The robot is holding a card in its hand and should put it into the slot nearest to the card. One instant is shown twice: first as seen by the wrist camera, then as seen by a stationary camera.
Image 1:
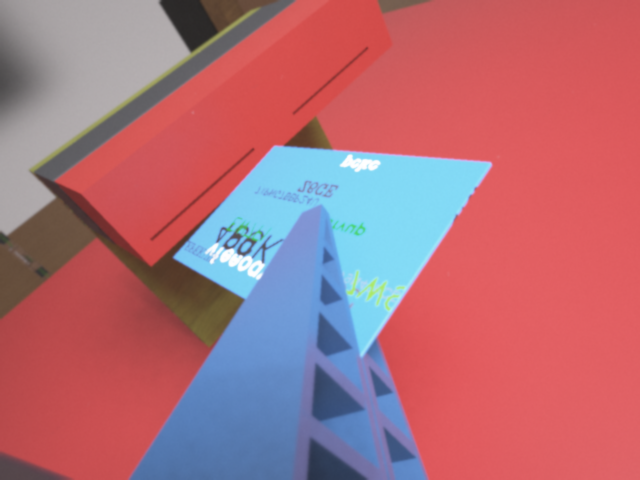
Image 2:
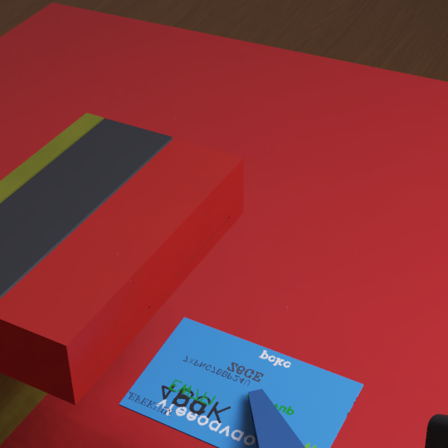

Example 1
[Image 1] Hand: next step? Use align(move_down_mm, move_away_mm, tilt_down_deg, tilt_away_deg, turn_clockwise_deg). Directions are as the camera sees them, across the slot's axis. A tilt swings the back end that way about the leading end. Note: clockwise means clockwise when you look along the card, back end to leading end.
align(-0.9, 1.1, 0, 0, 6)

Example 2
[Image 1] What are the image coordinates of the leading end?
(227, 199)

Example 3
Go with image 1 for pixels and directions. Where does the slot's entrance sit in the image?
(205, 191)

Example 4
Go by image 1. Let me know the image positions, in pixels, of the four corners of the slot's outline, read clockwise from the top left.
(152, 236), (251, 149), (253, 151), (154, 239)

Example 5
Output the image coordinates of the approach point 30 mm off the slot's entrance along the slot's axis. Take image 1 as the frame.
(246, 201)

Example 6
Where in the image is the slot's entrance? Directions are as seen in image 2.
(117, 343)

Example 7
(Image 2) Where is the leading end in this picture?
(152, 359)

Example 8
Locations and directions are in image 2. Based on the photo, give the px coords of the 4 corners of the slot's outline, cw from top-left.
(148, 307), (148, 309), (83, 382), (83, 380)

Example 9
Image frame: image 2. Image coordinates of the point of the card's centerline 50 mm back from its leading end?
(256, 400)

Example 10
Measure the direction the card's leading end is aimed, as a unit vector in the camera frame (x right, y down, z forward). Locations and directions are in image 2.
[-0.87, -0.28, 0.41]

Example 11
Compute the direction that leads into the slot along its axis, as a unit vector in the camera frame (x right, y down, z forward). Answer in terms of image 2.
[-0.87, -0.28, 0.41]

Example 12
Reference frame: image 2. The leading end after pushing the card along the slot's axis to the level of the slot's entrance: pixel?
(115, 344)

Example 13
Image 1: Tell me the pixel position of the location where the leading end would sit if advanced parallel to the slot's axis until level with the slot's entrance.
(202, 193)
